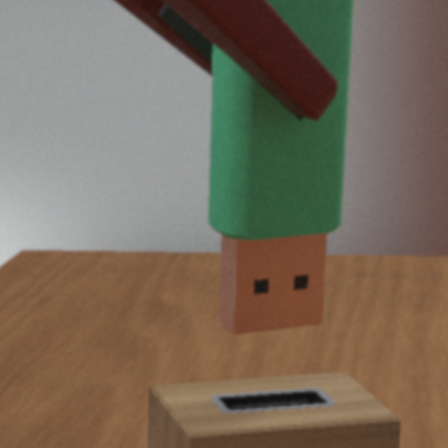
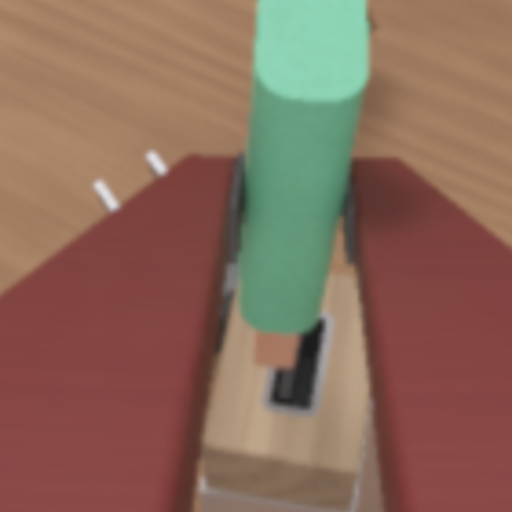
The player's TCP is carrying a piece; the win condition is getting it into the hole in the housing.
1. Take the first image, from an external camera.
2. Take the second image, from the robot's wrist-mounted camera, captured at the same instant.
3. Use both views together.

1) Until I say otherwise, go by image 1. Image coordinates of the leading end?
(270, 324)
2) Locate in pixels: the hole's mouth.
(273, 400)
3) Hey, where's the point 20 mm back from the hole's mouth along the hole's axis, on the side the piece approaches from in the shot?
(278, 238)
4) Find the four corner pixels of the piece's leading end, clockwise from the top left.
(217, 324), (306, 313), (323, 324), (233, 335)
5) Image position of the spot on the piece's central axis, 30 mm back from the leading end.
(281, 75)
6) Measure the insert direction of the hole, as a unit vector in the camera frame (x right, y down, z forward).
[-0.06, 0.94, 0.34]
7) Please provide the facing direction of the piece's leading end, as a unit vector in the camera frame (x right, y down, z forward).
[-0.07, 0.92, 0.37]
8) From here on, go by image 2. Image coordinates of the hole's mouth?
(298, 360)
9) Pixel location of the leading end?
(274, 320)
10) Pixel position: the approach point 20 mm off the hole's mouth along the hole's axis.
(305, 279)
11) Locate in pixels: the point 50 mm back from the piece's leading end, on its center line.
(310, 40)
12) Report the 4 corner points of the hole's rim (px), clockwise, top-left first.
(286, 312), (327, 318), (310, 411), (268, 403)
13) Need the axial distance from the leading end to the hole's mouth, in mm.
8.6 mm
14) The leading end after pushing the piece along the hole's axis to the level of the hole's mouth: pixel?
(272, 353)
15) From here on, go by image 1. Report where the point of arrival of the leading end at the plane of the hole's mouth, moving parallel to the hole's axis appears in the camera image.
(268, 392)
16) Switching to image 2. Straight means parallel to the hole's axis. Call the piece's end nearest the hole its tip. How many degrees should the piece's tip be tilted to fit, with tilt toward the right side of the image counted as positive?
2°
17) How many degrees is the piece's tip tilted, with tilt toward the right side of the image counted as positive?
-2°
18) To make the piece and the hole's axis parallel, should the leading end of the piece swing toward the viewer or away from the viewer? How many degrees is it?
0°
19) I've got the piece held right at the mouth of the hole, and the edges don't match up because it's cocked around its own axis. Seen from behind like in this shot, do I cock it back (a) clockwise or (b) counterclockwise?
a
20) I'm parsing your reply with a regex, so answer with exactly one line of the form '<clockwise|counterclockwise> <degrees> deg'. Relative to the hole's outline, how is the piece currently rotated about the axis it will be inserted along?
counterclockwise 9 deg
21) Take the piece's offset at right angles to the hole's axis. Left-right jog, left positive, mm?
-3.1 mm
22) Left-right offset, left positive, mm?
3.1 mm
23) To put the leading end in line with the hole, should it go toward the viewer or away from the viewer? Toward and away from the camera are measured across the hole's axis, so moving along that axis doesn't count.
Toward
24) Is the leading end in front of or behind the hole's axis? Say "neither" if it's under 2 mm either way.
neither
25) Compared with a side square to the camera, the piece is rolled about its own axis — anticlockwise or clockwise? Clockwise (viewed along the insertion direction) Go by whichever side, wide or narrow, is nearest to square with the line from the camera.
Anticlockwise
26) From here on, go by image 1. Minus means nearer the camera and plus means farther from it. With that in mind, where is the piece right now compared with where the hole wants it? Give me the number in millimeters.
+3.1 mm
